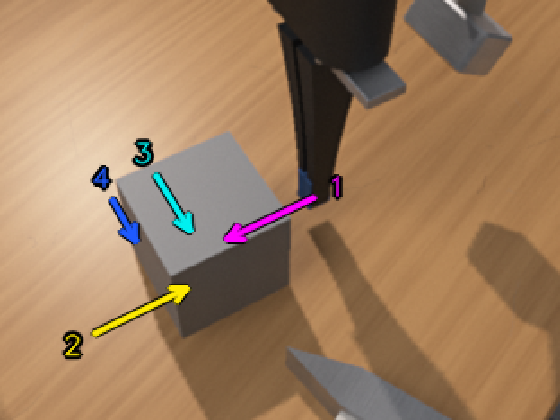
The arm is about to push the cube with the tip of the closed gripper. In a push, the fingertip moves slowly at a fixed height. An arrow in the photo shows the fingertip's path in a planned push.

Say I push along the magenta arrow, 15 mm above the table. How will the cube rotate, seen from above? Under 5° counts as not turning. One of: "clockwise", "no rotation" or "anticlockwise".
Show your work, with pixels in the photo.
The push goes from (313, 197) to (227, 238).
In the photo, it goes mostly left.
The center of mass is at (206, 234). Projected to the push's height, it's at (208, 250).
The push's line passes through the center of mass.
Pushing left, through the center of mass, slides it with almost no turn.
Answer: no rotation
